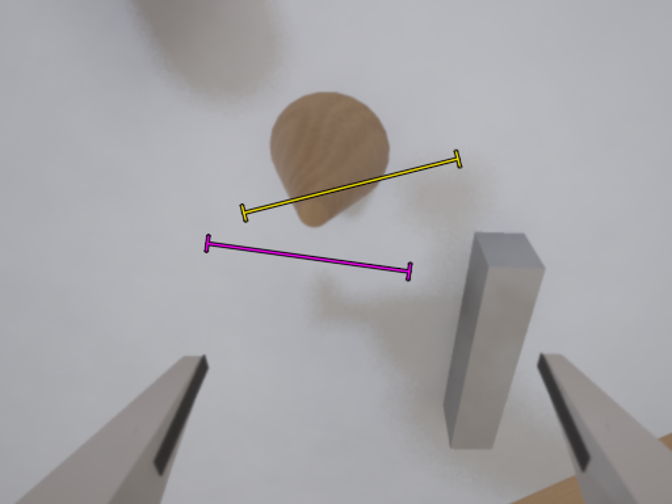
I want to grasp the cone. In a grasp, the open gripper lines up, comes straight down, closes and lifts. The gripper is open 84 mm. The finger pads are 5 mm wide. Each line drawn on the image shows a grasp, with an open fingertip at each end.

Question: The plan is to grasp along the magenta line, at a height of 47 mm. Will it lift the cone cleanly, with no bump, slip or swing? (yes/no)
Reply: no
